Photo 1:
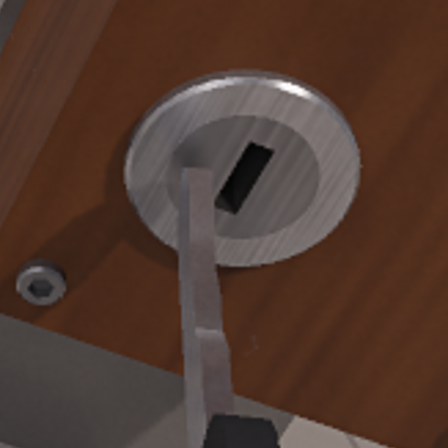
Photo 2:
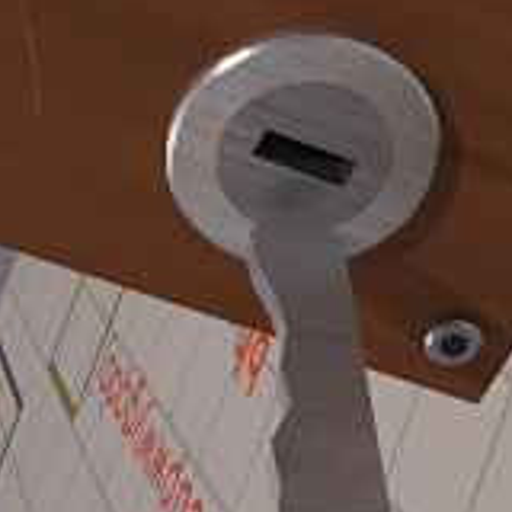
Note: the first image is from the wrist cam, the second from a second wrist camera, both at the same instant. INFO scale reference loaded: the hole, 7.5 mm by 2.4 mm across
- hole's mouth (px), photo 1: (242, 178)
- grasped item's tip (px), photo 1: (192, 179)
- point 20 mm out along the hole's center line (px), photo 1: (264, 351)
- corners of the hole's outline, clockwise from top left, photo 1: (249, 140), (275, 150), (236, 214), (211, 205)
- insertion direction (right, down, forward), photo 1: [0.03, -0.44, 0.90]
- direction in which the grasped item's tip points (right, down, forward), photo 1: [0.03, -0.41, 0.91]
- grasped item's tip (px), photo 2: (288, 222)
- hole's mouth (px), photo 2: (304, 158)
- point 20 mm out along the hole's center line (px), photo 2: (344, 344)
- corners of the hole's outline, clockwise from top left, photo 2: (265, 128), (358, 162), (343, 187), (251, 154)
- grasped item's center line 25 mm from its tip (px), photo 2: (321, 481)
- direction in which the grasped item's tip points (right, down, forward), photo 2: [-0.04, -0.40, 0.91]
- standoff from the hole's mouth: 0.17 cm
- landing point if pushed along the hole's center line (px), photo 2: (286, 208)
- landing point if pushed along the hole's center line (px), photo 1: (192, 166)

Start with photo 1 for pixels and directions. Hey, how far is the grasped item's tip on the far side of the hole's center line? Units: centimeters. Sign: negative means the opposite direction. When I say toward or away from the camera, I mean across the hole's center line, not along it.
-0.16

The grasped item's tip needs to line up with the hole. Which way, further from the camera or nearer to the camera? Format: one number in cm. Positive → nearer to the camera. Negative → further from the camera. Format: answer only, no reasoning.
-0.16

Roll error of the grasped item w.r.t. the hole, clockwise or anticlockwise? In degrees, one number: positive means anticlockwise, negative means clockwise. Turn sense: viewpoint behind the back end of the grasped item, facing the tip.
+17

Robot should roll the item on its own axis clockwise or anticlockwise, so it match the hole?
clockwise

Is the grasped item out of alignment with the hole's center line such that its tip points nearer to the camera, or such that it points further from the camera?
further

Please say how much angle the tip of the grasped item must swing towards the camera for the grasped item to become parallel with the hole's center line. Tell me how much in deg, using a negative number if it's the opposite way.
+2

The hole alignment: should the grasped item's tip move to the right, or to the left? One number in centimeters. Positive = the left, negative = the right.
-0.42
